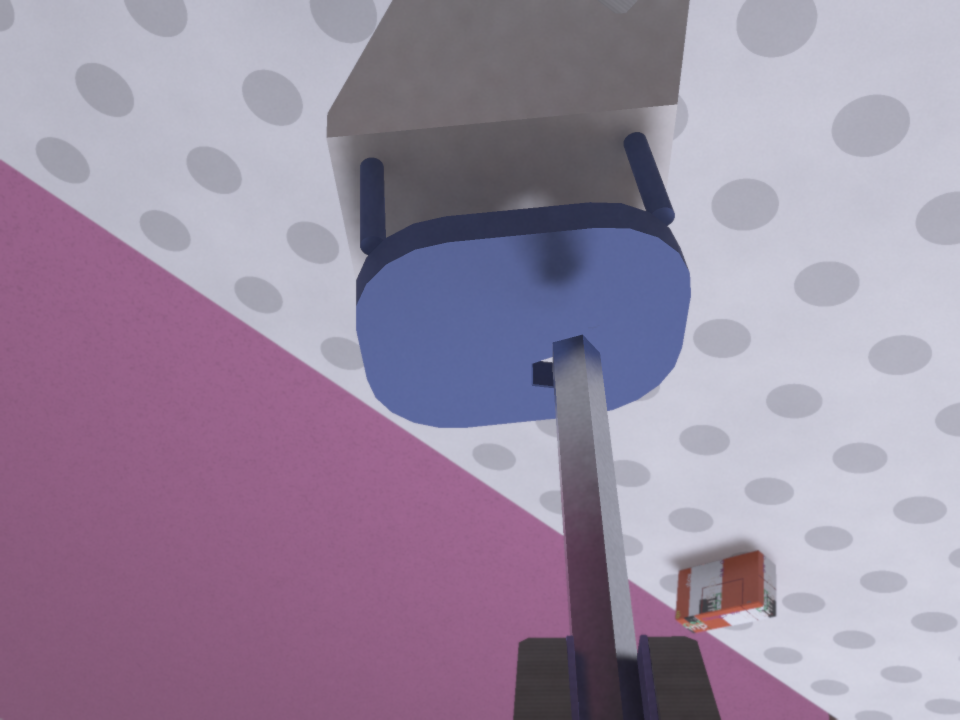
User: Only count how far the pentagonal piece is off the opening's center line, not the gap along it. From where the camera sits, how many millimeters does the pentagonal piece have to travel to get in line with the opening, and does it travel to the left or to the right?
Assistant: 4.5 mm, to the left

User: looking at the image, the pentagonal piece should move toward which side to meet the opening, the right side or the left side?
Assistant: the left side

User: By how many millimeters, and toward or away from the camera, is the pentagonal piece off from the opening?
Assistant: 20.7 mm toward the camera.

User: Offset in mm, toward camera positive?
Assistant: 20.7 mm

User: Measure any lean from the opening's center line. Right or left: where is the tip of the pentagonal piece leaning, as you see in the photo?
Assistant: right

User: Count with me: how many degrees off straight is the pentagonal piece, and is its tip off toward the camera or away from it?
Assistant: 6 degrees, away from the camera.

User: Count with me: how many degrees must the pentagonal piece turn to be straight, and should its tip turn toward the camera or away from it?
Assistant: 6 degrees, toward the camera.

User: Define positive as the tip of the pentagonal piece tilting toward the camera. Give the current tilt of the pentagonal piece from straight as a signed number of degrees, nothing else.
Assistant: -6
